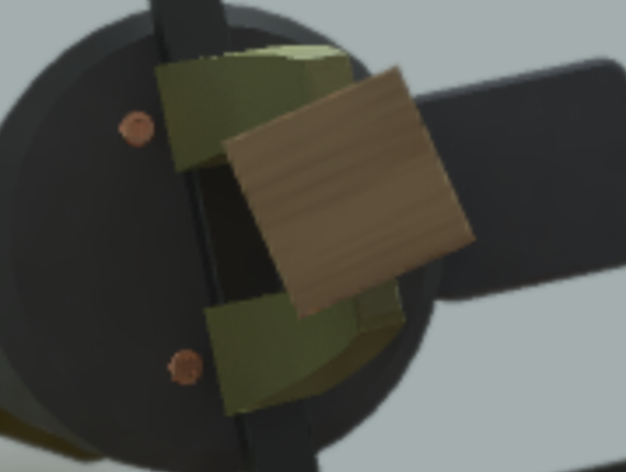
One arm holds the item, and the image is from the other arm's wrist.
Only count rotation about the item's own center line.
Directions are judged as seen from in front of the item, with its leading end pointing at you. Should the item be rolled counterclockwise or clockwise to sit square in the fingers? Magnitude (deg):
Clockwise, 12.1 degrees
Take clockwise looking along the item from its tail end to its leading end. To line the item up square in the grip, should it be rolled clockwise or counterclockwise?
Counterclockwise
